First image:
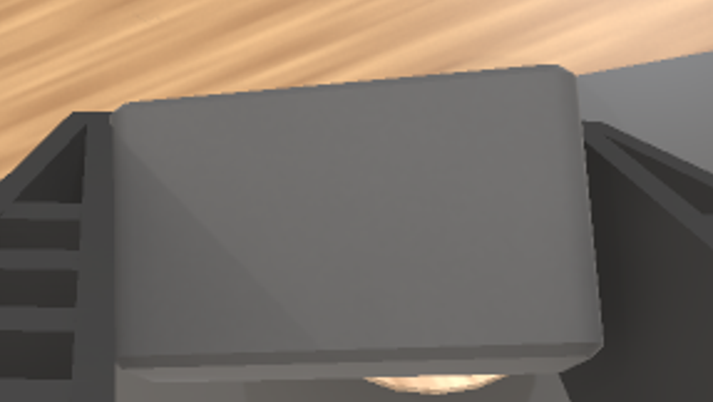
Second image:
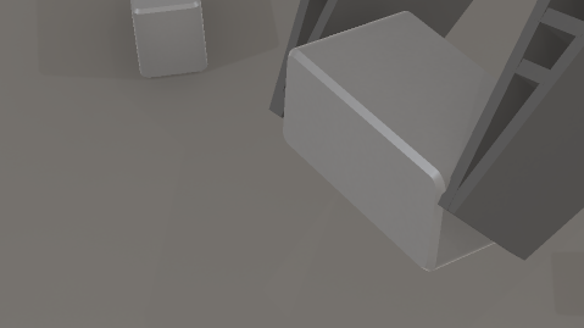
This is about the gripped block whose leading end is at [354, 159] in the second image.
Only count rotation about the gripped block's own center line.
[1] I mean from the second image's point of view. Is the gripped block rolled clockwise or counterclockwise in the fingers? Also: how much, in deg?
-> clockwise, 15°
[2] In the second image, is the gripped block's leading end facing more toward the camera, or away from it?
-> toward
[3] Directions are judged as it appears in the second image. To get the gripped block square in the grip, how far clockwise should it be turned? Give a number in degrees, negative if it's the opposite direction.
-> -15
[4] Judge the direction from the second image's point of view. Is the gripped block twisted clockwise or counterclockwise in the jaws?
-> clockwise
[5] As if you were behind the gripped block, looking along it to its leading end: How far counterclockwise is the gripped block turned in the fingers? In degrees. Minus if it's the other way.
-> 15
